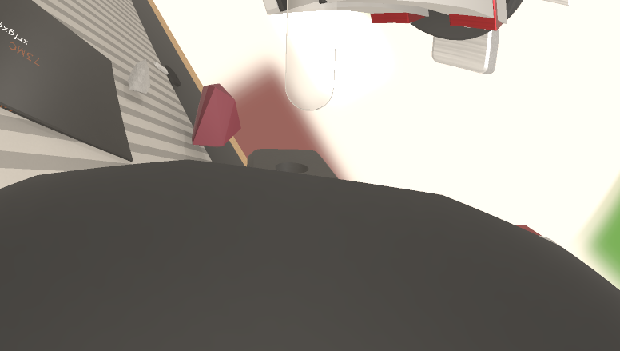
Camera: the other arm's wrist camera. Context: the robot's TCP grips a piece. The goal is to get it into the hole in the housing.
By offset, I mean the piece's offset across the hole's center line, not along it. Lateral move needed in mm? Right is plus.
-3.3 mm
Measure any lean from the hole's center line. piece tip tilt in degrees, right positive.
2
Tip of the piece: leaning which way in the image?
Right
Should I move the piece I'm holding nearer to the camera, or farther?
I should move it farther.
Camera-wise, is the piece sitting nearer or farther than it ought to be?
nearer
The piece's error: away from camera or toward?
Toward the camera.
